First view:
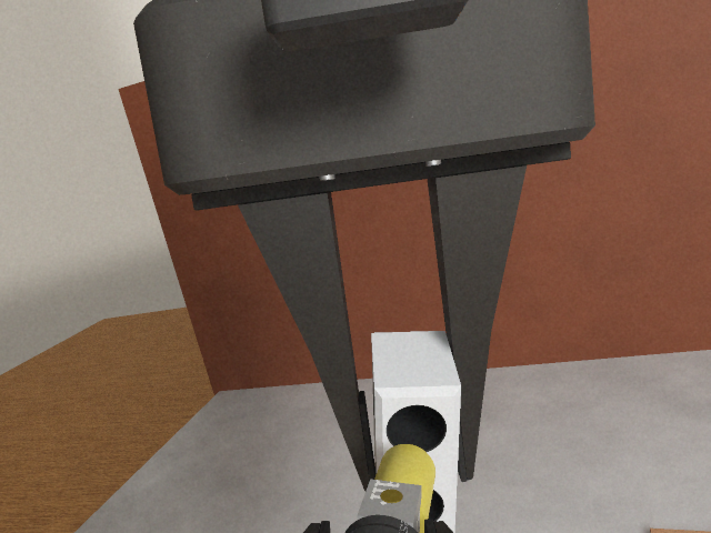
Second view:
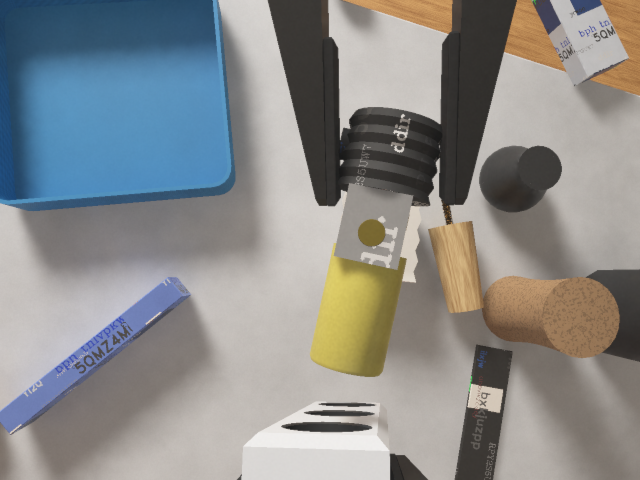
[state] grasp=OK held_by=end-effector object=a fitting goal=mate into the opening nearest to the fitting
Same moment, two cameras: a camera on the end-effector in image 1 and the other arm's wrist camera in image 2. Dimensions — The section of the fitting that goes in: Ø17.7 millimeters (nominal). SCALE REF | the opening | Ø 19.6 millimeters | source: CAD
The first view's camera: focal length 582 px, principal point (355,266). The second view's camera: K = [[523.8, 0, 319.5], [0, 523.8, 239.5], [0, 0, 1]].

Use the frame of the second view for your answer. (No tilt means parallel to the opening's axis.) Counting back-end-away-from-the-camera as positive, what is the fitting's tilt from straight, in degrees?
-12 degrees

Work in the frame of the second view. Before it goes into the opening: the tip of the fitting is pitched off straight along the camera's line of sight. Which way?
Away from the lens

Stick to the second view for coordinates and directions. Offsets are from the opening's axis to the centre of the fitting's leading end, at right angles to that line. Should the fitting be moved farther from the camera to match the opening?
No

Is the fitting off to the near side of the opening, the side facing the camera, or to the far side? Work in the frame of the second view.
far

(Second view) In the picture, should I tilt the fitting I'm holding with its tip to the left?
No

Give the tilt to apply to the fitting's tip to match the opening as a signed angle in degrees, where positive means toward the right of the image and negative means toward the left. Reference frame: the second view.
+12°

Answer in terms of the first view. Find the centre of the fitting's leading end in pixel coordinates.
(408,468)

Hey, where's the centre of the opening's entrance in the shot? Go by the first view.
(416,430)

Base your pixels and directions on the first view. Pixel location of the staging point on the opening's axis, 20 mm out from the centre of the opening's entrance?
(422,472)

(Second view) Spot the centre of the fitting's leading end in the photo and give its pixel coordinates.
(345,365)

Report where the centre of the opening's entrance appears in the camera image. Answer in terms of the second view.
(326,426)

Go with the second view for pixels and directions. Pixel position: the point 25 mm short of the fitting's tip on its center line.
(367,262)

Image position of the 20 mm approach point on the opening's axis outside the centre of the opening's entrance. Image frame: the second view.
(327,336)

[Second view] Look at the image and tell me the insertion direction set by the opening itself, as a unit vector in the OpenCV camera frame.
[-0.01, 0.97, -0.23]

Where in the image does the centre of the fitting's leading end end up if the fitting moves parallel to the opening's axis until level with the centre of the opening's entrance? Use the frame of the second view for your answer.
(345,425)

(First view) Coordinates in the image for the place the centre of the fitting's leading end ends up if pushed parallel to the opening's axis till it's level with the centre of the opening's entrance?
(404,440)

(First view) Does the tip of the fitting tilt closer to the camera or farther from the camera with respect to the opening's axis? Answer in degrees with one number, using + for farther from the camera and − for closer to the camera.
12
